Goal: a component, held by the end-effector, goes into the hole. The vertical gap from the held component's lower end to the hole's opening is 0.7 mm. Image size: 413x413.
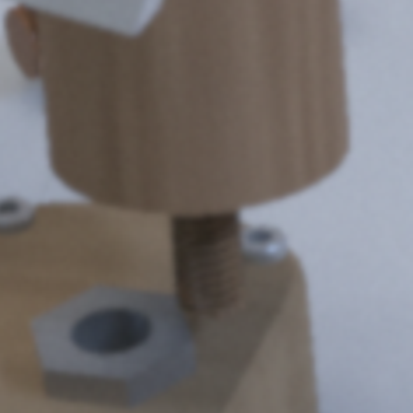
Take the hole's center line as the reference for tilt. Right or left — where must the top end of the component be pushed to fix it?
It must be pushed to the left.

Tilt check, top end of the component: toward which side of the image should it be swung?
Left

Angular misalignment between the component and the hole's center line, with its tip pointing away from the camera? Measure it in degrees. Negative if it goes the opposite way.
-6.0
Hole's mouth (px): (111,331)
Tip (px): (211,303)
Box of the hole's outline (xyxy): [69, 307, 152, 354]
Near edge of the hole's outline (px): (113,354)
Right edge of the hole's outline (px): (152,326)
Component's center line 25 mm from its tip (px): (190,23)
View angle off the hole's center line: 56.0°
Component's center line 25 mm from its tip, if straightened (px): (181,39)
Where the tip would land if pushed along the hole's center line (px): (212,309)
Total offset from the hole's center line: 8.6 mm
